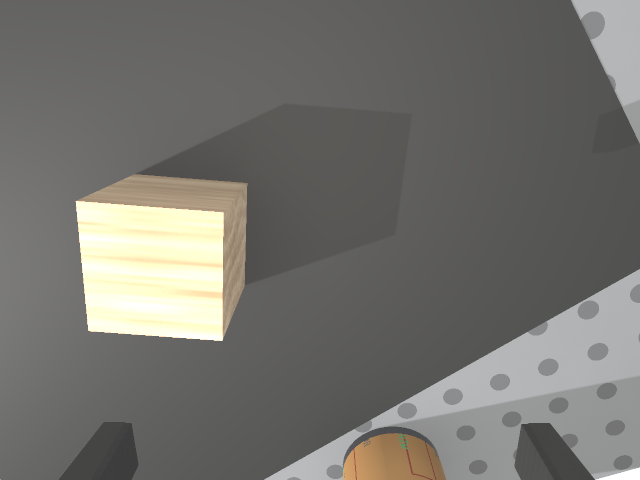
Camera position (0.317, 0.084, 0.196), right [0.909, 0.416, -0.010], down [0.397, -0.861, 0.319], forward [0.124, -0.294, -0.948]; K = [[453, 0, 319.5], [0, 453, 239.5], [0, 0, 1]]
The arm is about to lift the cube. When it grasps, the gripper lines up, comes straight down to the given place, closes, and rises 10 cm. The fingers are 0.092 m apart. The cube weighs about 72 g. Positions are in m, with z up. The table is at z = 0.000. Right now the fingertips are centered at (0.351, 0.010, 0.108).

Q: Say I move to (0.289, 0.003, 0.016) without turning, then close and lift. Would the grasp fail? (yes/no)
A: no
